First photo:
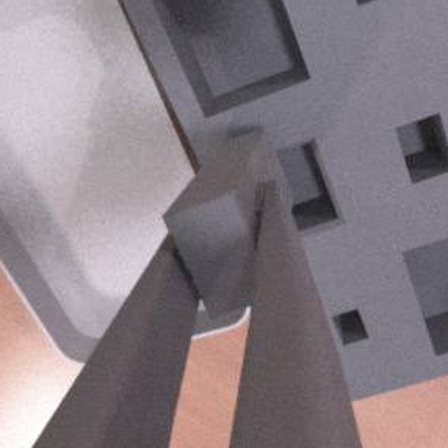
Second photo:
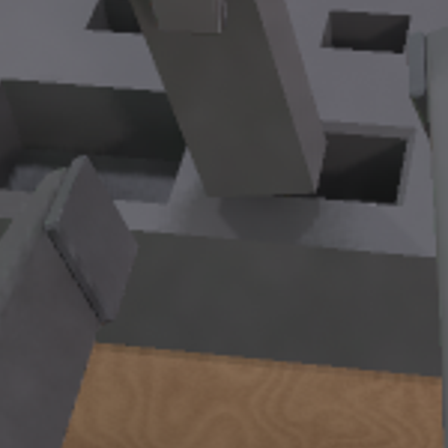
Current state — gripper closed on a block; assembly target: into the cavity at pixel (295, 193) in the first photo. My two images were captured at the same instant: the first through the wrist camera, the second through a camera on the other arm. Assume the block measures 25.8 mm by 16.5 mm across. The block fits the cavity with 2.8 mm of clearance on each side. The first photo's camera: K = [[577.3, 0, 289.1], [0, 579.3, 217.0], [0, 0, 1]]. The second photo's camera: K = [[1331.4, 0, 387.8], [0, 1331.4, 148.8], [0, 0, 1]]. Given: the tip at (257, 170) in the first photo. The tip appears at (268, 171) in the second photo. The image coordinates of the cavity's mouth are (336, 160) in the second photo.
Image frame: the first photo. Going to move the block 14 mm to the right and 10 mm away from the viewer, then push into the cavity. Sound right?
Not yet. Tilt the block's rear end 3 degrees to the right and 9 degrees away from the viewer, pivoting on its tip. Then make that move, and slide it straight in.
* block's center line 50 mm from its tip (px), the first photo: (238, 216)
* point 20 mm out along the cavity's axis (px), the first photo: (296, 219)
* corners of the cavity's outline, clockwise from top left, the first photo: (250, 165), (310, 144), (339, 220), (282, 239)
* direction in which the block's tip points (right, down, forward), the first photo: [0.04, -0.31, 0.95]
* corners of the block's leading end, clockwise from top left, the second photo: (224, 151), (324, 146), (314, 193), (211, 197)
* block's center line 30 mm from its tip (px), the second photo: (235, 74)
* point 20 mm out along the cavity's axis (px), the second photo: (332, 98)
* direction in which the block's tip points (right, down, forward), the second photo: [0.18, 0.72, 0.67]
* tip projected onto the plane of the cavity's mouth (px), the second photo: (269, 181)
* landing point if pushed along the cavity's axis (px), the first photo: (257, 166)
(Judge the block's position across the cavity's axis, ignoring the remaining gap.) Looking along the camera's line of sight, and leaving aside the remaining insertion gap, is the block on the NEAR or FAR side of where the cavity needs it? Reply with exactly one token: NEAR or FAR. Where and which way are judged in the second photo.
NEAR
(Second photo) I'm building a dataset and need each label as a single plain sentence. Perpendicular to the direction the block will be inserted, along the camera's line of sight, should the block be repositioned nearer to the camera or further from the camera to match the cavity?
It should be repositioned further from the camera.
